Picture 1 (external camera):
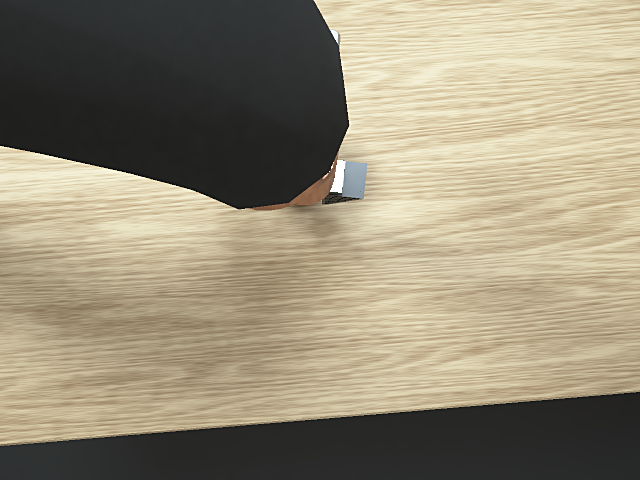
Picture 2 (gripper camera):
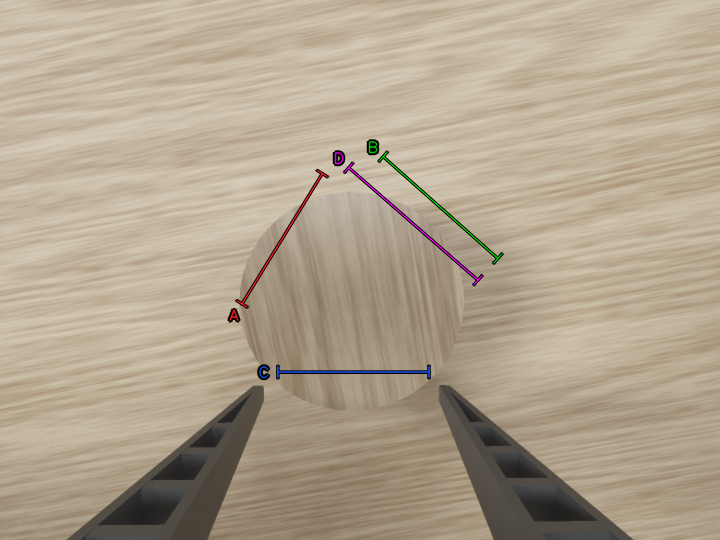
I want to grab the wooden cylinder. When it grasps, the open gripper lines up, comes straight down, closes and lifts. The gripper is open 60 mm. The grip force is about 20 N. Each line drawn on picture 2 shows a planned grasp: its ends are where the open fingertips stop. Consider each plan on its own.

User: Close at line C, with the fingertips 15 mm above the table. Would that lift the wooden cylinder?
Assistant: No

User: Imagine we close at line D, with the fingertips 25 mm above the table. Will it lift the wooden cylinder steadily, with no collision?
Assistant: No.
